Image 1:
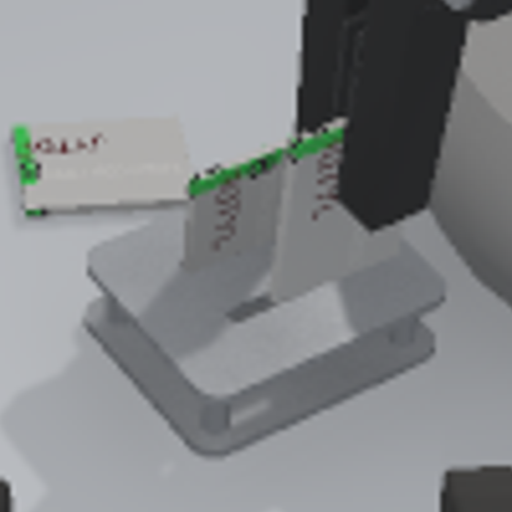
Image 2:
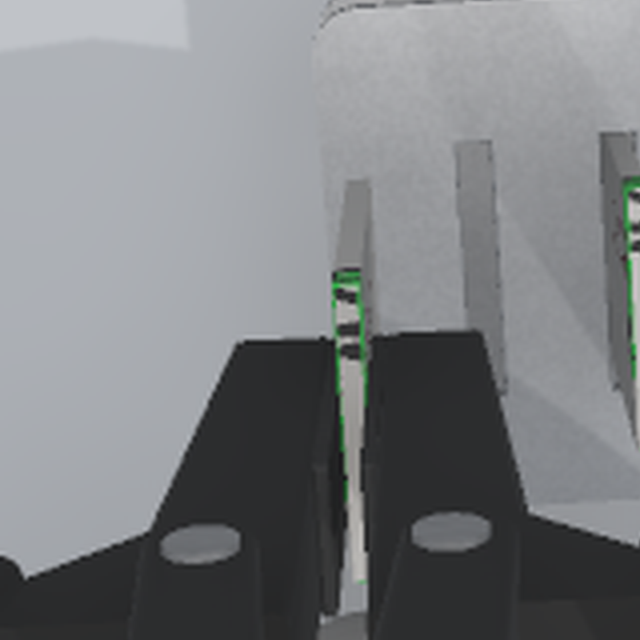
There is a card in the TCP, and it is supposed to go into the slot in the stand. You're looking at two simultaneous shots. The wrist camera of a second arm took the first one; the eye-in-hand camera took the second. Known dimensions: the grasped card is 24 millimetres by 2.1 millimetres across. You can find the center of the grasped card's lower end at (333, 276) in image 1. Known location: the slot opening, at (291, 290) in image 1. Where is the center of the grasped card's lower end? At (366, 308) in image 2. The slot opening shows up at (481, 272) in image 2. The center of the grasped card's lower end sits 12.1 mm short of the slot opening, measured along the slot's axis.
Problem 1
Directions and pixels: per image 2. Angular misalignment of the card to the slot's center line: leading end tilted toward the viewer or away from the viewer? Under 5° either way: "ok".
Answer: ok
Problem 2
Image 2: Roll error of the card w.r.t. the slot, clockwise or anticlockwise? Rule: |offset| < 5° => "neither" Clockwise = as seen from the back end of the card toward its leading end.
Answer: neither
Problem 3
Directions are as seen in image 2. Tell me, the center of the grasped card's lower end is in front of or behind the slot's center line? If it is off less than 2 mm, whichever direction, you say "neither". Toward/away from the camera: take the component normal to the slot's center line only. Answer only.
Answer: neither
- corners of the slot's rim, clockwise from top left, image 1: (224, 311), (345, 258), (357, 269), (235, 323)
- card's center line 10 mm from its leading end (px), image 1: (341, 228)
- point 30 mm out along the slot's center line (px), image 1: (309, 149)
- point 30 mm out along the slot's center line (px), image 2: (490, 370)
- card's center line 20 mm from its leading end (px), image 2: (360, 383)
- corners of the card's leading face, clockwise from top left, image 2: (346, 179), (370, 177), (386, 433), (363, 434)
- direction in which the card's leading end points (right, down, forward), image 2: [0.00, -0.26, 0.96]
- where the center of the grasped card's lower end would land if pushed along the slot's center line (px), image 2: (370, 272)
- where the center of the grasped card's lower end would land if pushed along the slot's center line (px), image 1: (325, 330)
